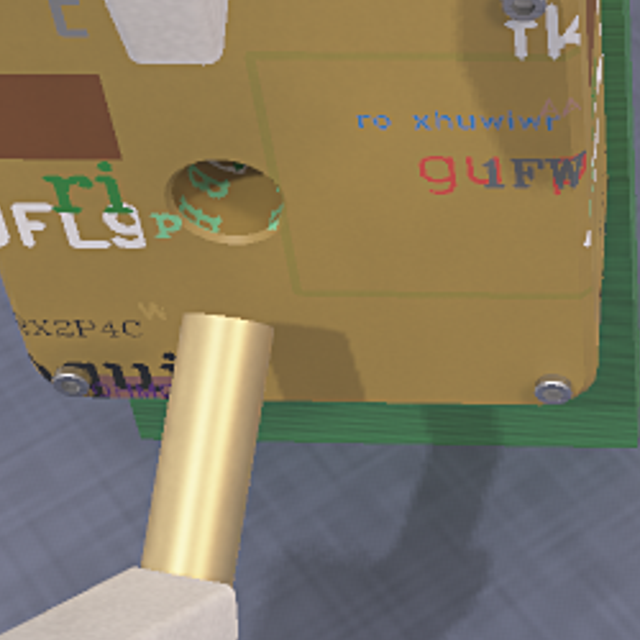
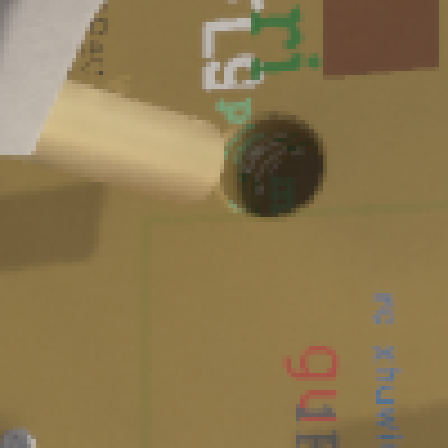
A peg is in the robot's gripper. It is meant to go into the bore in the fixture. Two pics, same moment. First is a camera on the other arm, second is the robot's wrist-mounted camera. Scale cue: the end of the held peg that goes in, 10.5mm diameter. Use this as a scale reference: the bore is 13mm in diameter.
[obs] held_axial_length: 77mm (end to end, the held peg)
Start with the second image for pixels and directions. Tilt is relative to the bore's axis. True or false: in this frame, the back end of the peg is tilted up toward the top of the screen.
True
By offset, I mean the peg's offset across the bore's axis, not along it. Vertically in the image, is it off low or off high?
Low
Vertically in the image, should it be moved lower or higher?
Higher
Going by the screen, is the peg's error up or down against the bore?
The error is down on the screen.
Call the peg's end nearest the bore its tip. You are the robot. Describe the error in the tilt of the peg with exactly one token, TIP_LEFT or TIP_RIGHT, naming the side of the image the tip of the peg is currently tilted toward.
TIP_RIGHT
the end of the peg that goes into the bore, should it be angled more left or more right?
left
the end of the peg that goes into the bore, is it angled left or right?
right
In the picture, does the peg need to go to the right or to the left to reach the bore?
It needs to go to the right.
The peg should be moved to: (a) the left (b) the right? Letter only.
b
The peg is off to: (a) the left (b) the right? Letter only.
a
